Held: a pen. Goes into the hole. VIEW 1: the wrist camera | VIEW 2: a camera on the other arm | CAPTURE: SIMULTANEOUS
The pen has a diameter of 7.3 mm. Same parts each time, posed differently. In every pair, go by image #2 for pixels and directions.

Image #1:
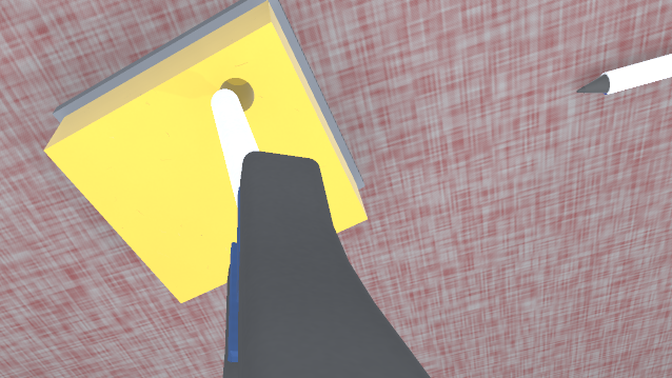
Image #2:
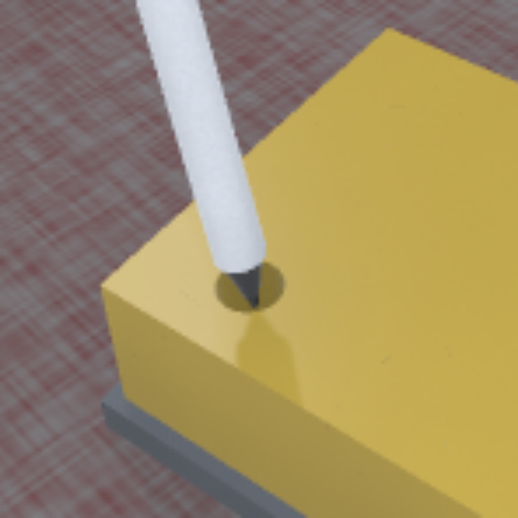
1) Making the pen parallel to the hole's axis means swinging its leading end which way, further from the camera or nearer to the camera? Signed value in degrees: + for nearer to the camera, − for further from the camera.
-6
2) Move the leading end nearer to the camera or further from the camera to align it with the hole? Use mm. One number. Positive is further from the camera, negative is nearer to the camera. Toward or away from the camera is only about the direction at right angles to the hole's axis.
+4.1
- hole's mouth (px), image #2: (249, 286)
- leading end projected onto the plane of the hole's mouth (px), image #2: (255, 307)

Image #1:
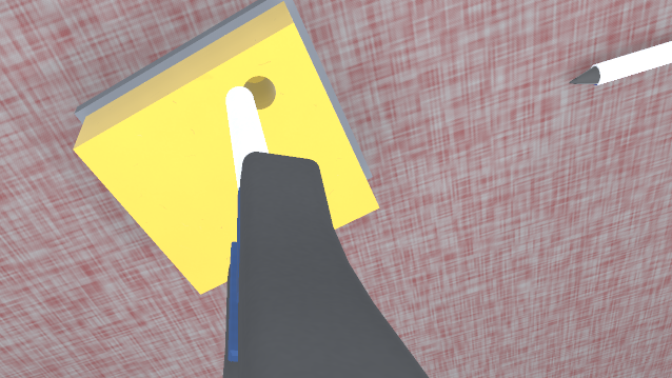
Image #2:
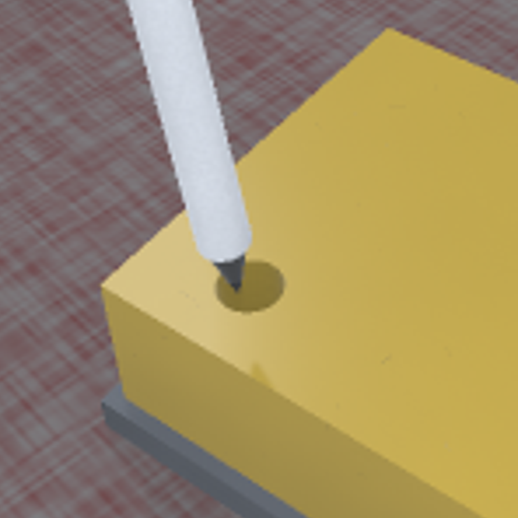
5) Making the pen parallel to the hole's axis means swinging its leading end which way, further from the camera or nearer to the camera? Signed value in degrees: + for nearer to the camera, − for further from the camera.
0
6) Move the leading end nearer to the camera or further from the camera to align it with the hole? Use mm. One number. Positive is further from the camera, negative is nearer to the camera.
+7.1
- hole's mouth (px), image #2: (249, 286)
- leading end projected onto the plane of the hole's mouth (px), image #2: (243, 326)

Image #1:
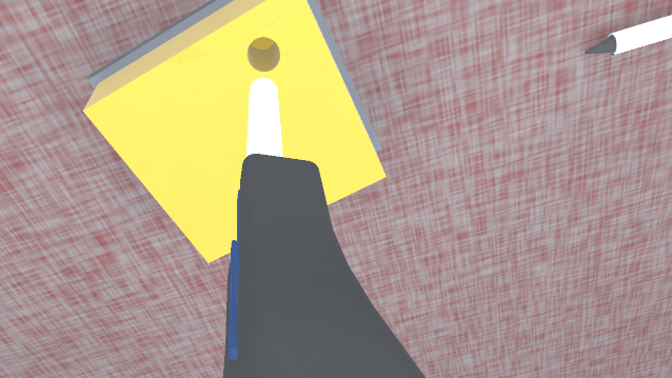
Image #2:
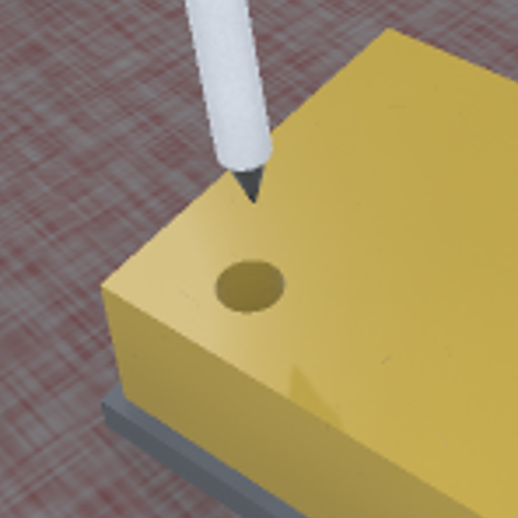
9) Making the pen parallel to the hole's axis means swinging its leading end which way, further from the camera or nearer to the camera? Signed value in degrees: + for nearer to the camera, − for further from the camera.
+2
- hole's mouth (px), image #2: (249, 286)
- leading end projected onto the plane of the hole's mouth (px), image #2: (266, 284)
